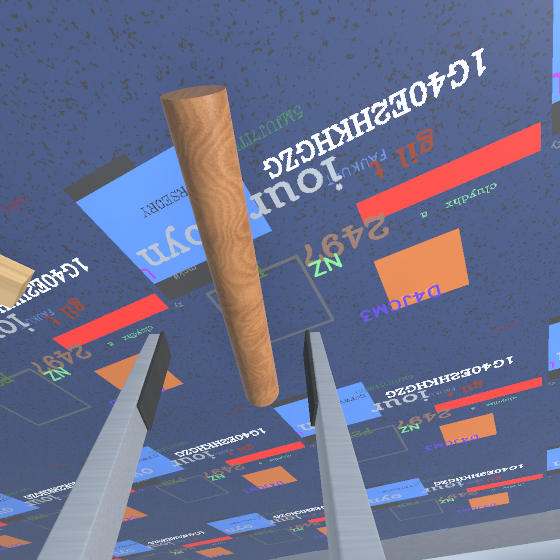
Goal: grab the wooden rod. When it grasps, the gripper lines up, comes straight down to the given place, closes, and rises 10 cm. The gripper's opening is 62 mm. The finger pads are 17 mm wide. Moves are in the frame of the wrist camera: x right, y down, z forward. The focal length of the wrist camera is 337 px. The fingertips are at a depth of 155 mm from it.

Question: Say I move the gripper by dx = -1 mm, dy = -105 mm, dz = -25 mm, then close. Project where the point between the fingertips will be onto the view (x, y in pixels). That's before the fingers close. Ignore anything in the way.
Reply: (225, 81)

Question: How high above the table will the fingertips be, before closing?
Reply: 4 mm

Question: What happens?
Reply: It's held firmly, and lifts cleanly.

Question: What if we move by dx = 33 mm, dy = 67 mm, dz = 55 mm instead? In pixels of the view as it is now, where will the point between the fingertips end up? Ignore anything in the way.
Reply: (300, 433)

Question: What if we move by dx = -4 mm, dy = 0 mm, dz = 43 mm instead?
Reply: (239, 329)

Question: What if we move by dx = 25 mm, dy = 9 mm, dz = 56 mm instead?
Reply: (288, 340)

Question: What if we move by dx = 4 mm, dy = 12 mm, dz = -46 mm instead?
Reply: (230, 406)
